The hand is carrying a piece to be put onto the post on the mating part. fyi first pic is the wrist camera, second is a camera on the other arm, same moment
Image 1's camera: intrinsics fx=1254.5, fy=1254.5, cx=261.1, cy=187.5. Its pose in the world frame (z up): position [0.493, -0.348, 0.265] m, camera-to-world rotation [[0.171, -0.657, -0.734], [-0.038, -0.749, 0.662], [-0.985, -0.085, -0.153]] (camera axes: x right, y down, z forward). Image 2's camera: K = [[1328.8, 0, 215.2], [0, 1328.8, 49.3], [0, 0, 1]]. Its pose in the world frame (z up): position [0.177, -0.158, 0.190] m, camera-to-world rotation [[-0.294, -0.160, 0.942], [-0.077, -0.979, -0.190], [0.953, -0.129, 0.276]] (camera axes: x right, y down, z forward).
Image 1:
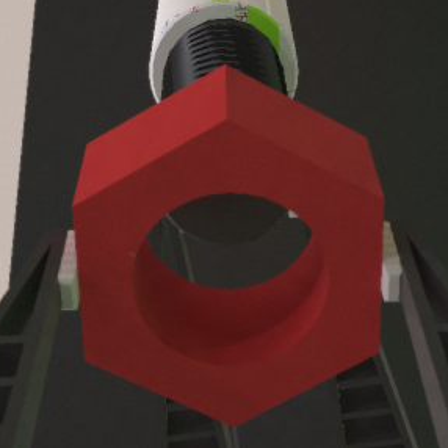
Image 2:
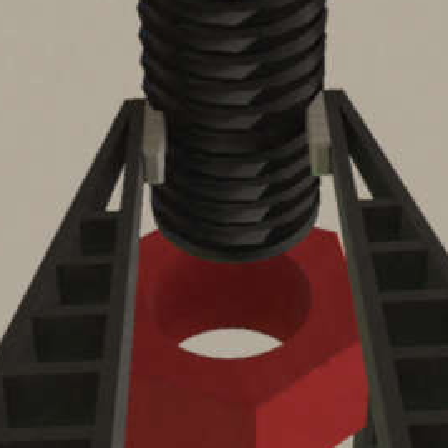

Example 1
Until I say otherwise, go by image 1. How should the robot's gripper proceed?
Move the piece 5 mm away from the camera. Then guide it straight on.
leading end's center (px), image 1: (228, 212)
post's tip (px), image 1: (226, 182)
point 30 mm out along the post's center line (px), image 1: (228, 270)
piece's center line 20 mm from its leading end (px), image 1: (230, 280)
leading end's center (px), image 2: (229, 295)
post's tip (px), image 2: (235, 207)
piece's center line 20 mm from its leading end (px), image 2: (231, 385)
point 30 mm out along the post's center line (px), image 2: (237, 356)
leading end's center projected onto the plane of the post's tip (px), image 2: (227, 183)
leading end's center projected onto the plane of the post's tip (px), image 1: (227, 152)
